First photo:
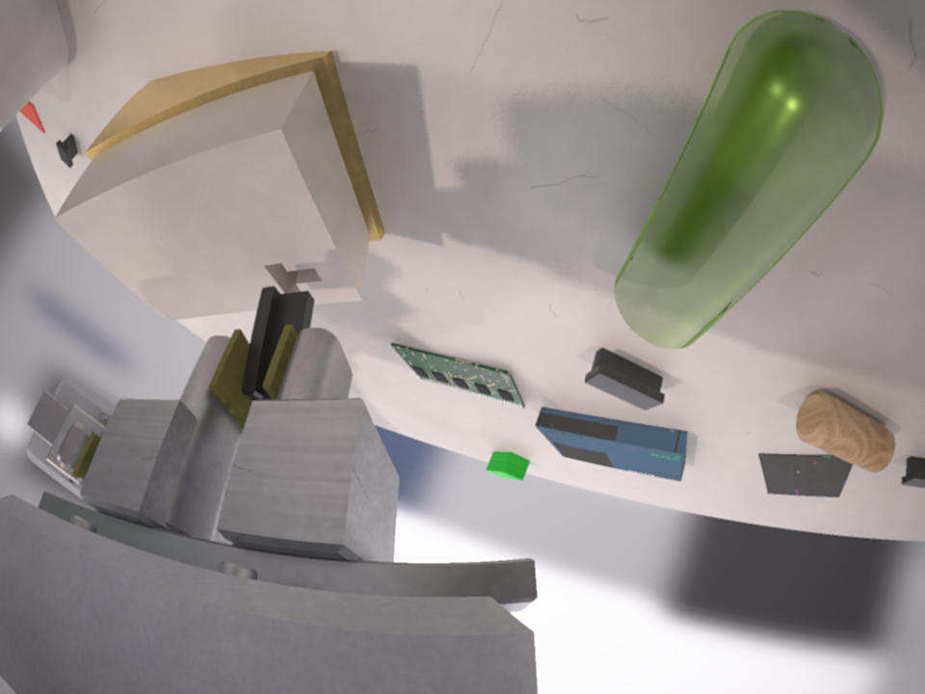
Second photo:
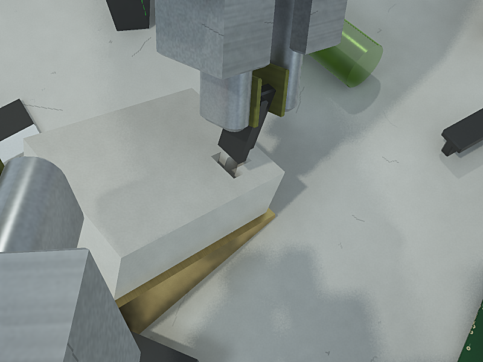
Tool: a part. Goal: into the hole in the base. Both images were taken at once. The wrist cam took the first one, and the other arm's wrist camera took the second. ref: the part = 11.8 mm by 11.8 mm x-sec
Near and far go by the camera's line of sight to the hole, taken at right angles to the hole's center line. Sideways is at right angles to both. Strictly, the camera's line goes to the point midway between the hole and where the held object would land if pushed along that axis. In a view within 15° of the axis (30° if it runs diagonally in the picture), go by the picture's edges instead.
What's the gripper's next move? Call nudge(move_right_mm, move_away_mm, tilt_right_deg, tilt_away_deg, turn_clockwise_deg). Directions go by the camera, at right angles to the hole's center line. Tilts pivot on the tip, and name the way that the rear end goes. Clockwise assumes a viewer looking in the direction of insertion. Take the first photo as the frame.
nudge(0.0, 0.0, 0, 0, 0)
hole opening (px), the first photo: [295, 277]
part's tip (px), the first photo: [292, 295]
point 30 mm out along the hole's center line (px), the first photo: [277, 383]
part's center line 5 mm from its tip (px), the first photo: [288, 312]
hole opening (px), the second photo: [234, 161]
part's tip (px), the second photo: [238, 150]
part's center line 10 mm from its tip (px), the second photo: [245, 130]
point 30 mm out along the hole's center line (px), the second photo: [257, 99]
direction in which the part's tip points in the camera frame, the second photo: [-0.27, 0.69, 0.67]
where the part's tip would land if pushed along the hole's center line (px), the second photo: [234, 161]
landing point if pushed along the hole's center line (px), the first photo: [295, 277]
